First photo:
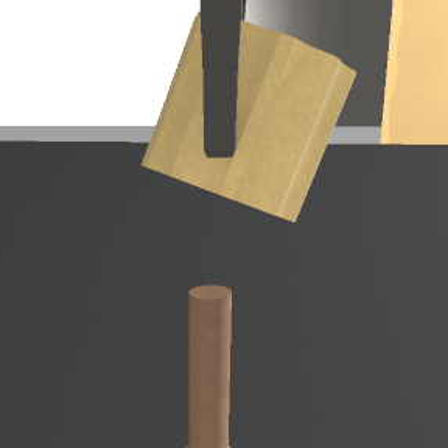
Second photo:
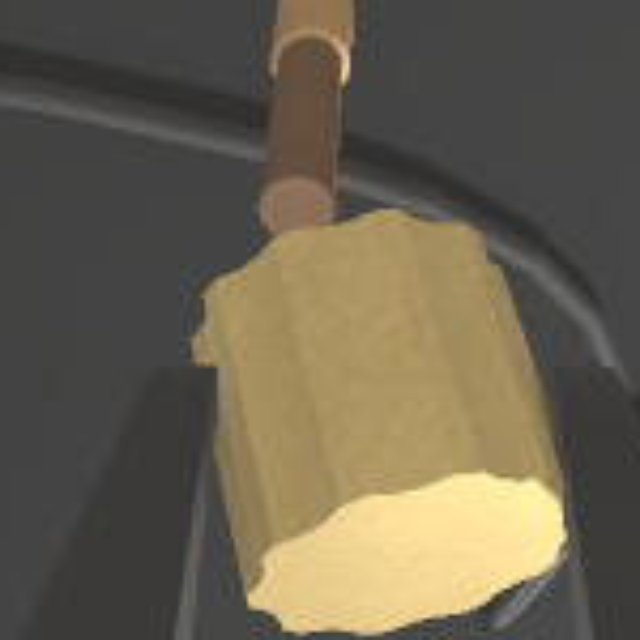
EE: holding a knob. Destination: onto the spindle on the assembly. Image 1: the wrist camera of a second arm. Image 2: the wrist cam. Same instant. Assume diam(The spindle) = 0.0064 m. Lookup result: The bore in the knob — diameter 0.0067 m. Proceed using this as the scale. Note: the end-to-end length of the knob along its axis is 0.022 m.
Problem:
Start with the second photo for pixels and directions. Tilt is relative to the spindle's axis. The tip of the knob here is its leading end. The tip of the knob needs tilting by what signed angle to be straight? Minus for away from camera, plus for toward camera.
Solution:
-20°
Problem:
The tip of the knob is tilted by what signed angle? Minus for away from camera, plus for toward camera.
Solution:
+20°
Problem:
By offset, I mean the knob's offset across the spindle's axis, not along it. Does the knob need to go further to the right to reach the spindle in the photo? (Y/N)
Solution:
N
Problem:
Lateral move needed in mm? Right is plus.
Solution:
-4.5 mm
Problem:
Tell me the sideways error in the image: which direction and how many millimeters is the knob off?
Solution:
Right, 4.5 mm
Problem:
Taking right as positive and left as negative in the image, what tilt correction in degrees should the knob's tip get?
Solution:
15°
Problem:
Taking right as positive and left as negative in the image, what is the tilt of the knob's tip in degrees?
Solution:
-15°
